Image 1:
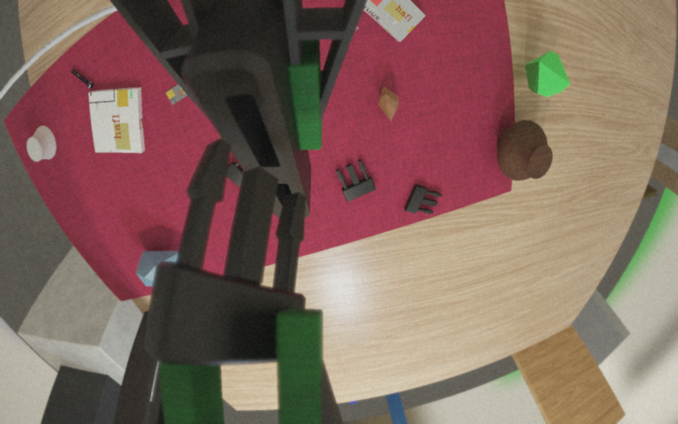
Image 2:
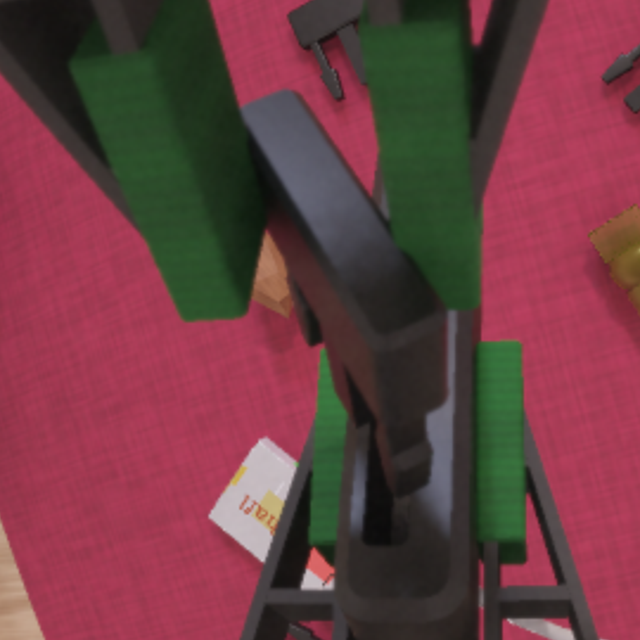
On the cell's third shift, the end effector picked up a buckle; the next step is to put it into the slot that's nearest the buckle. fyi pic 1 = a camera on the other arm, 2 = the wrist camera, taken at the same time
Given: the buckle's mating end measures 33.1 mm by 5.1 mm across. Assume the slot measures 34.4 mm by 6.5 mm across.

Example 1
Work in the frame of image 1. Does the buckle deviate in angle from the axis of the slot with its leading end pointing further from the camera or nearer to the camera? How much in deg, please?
4° further
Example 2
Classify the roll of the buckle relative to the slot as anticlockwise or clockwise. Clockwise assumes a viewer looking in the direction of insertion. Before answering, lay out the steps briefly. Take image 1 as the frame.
Across its leading end, its midline runs from [213, 141] to [299, 198]
Matched to the slot, that would run from [244, 135] to [273, 199]
So it's rolled about 30° anticlockwise
=> anticlockwise
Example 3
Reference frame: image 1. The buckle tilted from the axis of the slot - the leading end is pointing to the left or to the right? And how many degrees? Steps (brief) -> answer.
Leading end at [261, 173]
30 mm back along its center line: [239, 306]
If it were straight, that would be at [253, 307]
The difference has a component of 14.3 px to the left
At about 4.8 px/mm, that's 14.3 / 4.8 = 3.0 mm
Its back end leans asin(3.0 / 30) = 6° that way, so its leading end points to the right
=> 6° right
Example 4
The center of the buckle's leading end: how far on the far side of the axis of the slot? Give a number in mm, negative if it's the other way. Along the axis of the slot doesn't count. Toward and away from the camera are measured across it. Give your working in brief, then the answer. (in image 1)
Image 1: leading end at [261, 173], slot at [257, 138]
Image 2: leading end at [362, 403], slot at [391, 437]
Let g be the gap along the axis, d the offset away from image 1's camera, and s the offset to the right in image 1
s ≈ 2.1 mm
In image 1 it looks 8.1 mm out along the axis: 0.86 g + 0.5 d - 0.01 s = 8.1
In image 2 it looks -2.6 mm across the axis (right is positive): 0.53 d - 0.85 s = -2.6
Solving: g = 10.3 mm, d = -1.5 mm
=> -1.5
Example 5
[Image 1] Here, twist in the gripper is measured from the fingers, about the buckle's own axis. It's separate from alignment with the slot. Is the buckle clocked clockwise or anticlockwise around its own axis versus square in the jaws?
anticlockwise
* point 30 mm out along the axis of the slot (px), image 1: [245, 259]
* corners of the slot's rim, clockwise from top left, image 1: [223, 96], [253, 93], [281, 166], [260, 167]
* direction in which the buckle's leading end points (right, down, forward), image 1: [0.08, -0.93, 0.36]
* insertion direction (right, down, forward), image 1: [0.00, -0.96, 0.28]
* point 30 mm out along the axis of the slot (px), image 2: [357, 302]
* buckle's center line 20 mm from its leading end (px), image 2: [348, 319]
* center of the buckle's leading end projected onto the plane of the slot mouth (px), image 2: [373, 444]
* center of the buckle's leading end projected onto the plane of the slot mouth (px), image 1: [265, 135]
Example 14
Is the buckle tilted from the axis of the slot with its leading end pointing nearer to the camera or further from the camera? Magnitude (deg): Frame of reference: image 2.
6° further
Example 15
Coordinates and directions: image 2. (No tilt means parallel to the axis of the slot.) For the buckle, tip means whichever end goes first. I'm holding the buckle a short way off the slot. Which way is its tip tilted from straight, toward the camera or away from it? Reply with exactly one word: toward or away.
away
